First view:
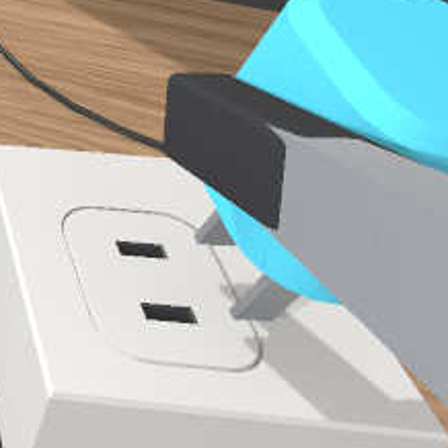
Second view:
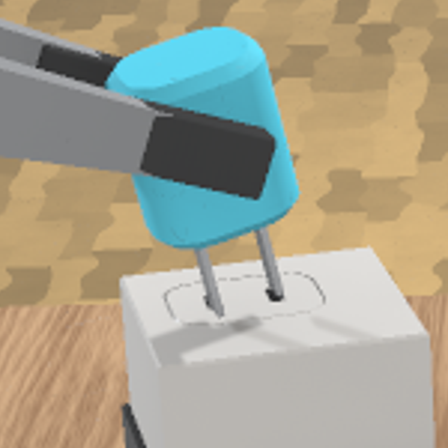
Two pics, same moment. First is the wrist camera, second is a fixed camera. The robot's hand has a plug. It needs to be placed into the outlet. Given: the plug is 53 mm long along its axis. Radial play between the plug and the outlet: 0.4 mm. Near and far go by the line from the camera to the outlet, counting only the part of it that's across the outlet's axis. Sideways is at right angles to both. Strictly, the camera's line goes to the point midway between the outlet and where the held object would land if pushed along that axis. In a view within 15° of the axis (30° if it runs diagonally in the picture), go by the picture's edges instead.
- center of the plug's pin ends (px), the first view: [230, 278]
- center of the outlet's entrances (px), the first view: [154, 280]
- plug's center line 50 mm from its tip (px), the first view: [418, 74]
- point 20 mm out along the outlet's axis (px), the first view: [187, 192]
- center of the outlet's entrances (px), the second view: [244, 298]
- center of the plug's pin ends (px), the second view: [247, 301]
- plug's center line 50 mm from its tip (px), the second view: [185, 73]
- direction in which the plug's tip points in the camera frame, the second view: [0.23, 0.82, 0.53]
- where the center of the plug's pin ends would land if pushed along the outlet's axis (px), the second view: [248, 316]
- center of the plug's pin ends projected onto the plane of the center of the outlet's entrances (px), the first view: [224, 291]

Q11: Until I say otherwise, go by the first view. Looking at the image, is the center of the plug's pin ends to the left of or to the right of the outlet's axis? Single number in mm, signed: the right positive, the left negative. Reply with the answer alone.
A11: 9.4

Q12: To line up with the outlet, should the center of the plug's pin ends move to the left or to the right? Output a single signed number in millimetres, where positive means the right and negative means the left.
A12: -9.4

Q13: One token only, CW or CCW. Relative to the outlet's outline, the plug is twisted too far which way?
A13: CCW

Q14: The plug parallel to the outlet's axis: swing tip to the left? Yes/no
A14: no

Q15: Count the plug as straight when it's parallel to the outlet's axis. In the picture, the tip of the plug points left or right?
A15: left

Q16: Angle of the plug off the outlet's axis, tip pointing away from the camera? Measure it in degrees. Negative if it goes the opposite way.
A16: 6

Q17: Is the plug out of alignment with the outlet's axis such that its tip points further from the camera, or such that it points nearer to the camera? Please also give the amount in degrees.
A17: further, 6°

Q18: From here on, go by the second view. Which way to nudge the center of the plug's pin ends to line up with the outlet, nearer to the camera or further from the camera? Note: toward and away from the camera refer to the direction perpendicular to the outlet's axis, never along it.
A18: further

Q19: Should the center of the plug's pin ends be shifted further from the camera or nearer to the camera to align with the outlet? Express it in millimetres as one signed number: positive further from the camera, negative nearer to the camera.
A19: 10.7

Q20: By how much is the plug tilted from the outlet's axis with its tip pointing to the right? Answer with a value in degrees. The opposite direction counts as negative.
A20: 10

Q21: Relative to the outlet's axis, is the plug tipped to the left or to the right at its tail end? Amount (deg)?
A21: left, 10°
